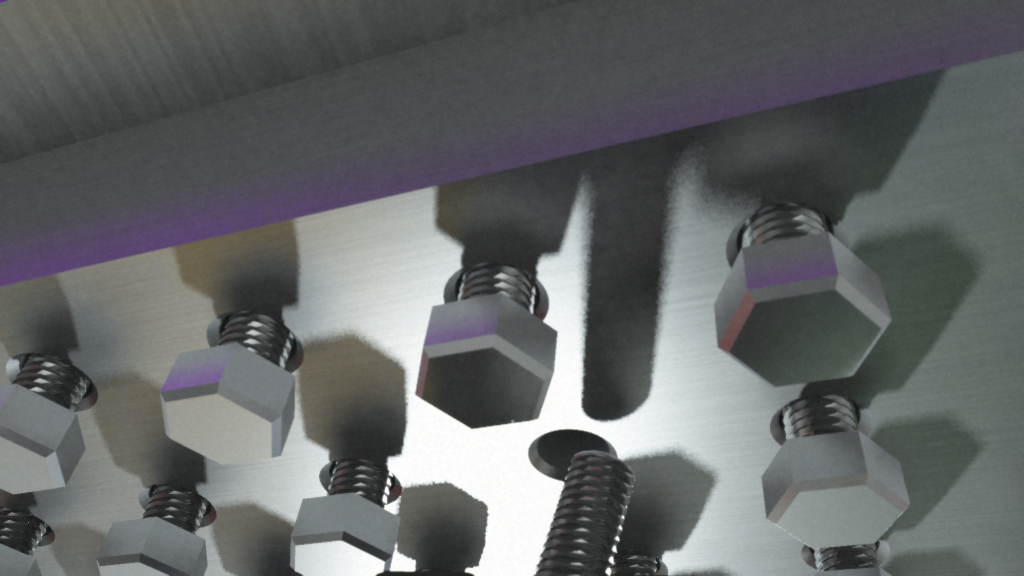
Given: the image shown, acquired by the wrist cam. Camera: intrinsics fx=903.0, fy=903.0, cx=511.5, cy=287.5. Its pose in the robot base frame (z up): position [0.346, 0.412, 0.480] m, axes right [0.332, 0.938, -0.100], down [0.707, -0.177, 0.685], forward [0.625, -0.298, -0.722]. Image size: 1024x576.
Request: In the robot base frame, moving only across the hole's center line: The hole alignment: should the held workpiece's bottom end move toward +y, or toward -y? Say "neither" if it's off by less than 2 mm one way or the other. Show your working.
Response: Move to the right ≈ -3.8 mm, along [0.31, 0.95, 0.00]
Move further from the camera ≈ 3.7 mm, along [0.95, -0.31, 0.00]
y: -3.8 × 0.95 + 3.7 × -0.31 = -4.8 mm
Answer: -y
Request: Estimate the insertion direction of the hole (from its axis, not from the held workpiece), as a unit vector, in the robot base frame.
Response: [0.00, 0.00, -1.00]
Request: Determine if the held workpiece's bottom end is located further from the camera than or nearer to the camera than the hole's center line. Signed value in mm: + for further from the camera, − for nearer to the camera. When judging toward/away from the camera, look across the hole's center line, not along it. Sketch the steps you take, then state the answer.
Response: Tip at (603, 468), hole at (572, 456)
Gap along the axis ≈ 4.1 mm
Pushed straight in, it lands at (604, 440)
Its miss has a component of 18.5 px nearer to the camera
Scale that way ≈ 4.97 px/mm
Offset = 18.5 / 4.97 = 3.7 mm
Answer: -3.7
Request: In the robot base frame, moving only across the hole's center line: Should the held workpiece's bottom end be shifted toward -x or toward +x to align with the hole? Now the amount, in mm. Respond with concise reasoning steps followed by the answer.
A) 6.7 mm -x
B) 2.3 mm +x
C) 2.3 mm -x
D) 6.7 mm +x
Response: Move to the right ≈ -3.8 mm, along [0.31, 0.95, 0.00]
Move further from the camera ≈ 3.7 mm, along [0.95, -0.31, 0.00]
x: -3.8 × 0.31 + 3.7 × 0.95 = 2.3 mm
Answer: B
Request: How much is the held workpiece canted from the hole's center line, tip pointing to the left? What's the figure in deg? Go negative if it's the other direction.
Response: -13
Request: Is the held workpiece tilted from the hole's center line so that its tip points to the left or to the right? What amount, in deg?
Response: Right, 13 degrees
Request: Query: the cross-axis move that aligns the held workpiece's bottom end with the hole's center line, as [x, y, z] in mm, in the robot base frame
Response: [2.4, -4.7, 0.0]
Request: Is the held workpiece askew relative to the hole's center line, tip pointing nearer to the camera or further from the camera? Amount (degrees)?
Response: Nearer, 5 degrees
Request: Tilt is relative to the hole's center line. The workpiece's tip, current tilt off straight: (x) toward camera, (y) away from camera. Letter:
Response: x
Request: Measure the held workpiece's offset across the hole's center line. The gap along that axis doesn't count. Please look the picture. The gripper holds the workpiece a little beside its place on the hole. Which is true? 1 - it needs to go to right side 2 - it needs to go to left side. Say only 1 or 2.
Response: 2
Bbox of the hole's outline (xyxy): [536, 434, 609, 478]
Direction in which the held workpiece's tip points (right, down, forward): [0.32, -0.72, 0.62]
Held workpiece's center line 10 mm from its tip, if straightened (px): (601, 544)
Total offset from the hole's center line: 5.3 mm
